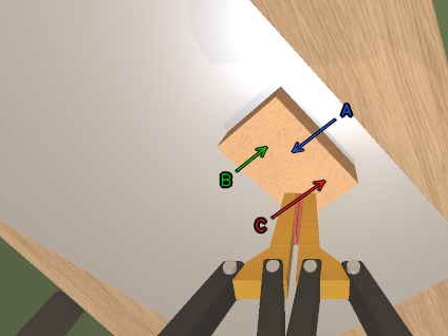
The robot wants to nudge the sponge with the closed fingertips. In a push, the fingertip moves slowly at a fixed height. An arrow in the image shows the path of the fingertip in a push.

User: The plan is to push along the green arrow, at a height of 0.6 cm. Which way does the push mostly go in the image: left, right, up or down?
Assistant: right

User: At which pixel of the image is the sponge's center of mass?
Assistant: (291, 157)

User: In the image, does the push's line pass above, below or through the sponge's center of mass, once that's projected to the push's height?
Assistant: Above it

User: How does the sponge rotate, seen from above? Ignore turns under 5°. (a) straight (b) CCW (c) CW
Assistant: c
